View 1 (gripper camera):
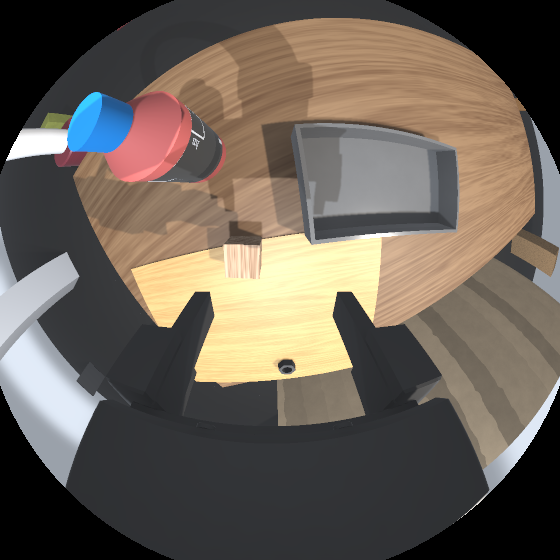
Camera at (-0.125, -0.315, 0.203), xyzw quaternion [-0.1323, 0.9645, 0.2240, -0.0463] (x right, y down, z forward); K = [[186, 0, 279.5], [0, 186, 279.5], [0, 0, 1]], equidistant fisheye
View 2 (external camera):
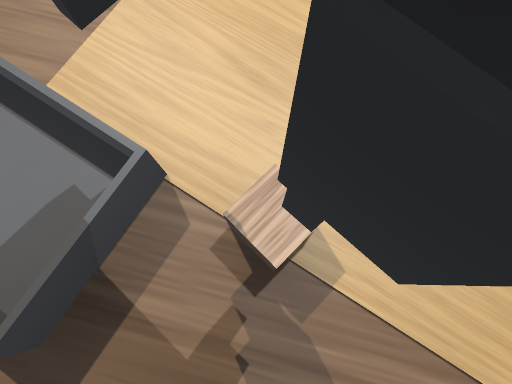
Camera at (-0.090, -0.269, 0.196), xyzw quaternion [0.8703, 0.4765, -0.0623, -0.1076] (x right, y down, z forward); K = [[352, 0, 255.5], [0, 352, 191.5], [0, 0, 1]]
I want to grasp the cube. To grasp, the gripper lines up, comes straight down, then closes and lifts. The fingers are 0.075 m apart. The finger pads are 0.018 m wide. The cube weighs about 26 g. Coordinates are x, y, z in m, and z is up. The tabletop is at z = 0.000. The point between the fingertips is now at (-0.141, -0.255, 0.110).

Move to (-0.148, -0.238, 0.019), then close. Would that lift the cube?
No

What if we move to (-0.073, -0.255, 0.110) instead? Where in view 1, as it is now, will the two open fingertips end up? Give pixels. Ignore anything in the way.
(127, 277) and (224, 277)

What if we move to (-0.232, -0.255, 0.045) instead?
(324, 286) and (386, 285)

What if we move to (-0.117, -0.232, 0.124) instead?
(171, 334) and (287, 339)

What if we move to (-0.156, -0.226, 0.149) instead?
(219, 387) and (350, 384)

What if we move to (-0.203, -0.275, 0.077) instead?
(310, 275) and (392, 276)

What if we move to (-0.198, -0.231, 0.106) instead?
(288, 343) and (378, 336)

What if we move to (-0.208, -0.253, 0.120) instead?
(317, 338) and (410, 328)

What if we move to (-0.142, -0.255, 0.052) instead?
(232, 267) and (316, 267)
